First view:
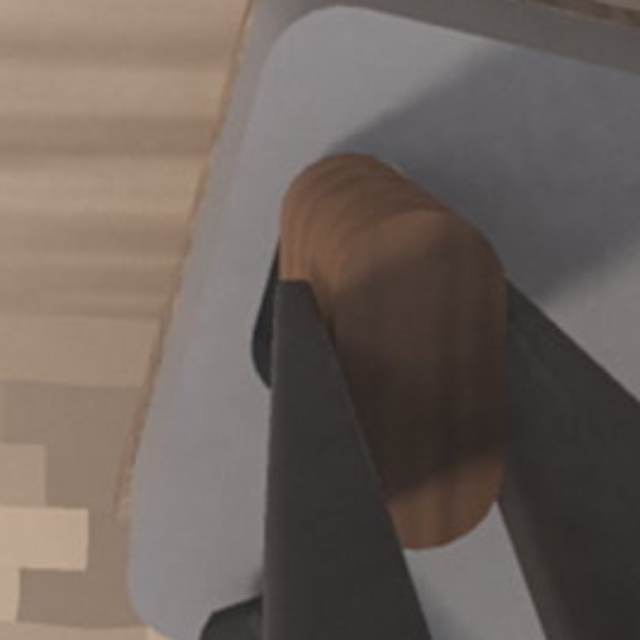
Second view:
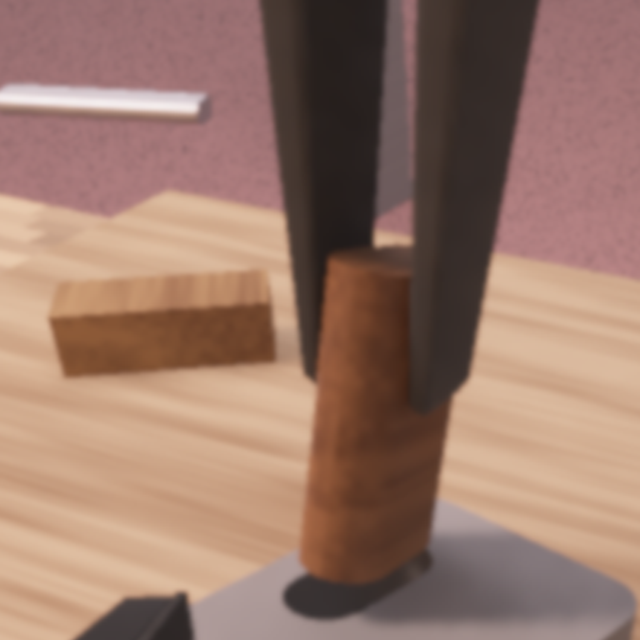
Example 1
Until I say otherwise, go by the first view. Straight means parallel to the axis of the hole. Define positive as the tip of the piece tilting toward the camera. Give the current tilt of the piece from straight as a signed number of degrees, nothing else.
-9
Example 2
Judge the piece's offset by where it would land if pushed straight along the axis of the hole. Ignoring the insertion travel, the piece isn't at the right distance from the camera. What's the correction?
Move it farther from the camera.
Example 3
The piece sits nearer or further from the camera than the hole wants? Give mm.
Nearer, 0.8 mm.
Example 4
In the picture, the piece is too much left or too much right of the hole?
Too much right
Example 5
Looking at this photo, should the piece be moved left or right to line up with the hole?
It should be moved left.
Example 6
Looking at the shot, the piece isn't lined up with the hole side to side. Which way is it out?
Right
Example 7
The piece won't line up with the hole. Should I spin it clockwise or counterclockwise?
Spin it 14° clockwise.
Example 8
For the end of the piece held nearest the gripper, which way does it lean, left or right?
right
